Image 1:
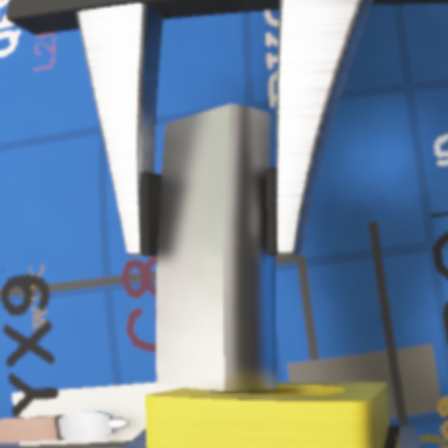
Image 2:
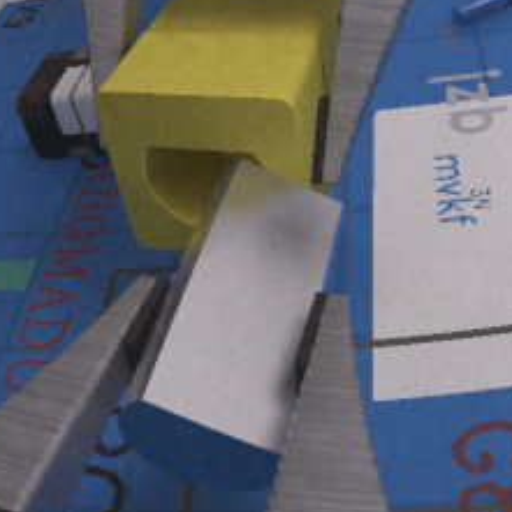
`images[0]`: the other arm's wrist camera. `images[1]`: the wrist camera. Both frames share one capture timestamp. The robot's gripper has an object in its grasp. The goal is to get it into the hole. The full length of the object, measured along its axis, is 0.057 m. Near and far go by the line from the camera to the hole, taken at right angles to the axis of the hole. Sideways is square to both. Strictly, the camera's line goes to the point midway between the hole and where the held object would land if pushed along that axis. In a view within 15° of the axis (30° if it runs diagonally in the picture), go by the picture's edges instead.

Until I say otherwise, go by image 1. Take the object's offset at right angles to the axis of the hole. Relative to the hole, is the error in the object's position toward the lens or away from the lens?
Away from the lens
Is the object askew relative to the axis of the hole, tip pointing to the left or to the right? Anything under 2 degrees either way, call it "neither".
neither
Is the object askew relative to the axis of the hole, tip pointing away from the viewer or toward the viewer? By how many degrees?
0.0 degrees
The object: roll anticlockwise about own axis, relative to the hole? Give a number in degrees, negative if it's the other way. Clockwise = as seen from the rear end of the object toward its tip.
-28.3
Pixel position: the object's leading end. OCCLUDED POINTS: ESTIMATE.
(215, 385)
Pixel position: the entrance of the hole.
(277, 390)
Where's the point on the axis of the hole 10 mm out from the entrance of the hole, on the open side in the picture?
(275, 340)
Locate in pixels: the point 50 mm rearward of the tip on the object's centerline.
(219, 151)
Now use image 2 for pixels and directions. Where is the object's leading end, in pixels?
(279, 205)
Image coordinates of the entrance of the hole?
(205, 181)
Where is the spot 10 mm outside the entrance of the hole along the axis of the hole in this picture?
(189, 214)
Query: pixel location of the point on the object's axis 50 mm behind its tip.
(211, 414)
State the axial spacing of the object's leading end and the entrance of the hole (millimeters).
0.1 mm
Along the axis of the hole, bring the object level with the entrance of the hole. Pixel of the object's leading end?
(279, 205)
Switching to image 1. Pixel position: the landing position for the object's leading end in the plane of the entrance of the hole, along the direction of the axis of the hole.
(215, 386)
